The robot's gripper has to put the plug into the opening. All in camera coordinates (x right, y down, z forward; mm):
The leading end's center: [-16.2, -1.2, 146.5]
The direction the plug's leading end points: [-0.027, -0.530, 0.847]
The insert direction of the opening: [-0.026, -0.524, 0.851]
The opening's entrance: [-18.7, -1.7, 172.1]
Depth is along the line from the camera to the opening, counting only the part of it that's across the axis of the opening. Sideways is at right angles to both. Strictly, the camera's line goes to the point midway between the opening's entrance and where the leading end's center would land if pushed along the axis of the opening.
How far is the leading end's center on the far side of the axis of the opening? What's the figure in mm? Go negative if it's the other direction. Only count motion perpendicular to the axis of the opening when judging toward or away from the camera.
-13.2

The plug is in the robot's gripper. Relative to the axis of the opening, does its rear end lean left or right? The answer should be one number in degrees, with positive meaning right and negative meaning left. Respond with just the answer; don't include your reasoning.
0

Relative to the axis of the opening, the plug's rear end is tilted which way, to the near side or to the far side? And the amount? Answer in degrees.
0 deg
